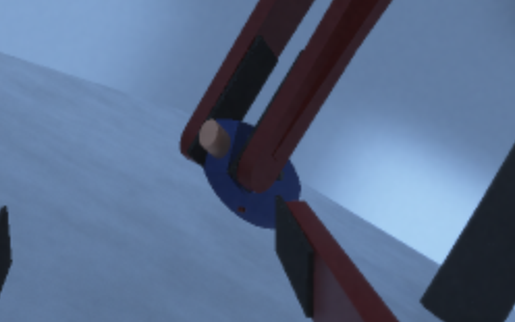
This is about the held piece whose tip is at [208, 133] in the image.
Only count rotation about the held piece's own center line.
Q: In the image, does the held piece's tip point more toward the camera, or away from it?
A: toward
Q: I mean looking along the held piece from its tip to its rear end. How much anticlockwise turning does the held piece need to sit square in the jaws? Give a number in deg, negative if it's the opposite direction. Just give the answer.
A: -19.0
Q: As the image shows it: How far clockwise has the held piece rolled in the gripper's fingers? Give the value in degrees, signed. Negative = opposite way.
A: -19.0
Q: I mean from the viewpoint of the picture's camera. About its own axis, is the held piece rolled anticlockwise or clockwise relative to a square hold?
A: anticlockwise
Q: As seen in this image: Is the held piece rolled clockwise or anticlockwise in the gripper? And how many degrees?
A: anticlockwise, 19.0°
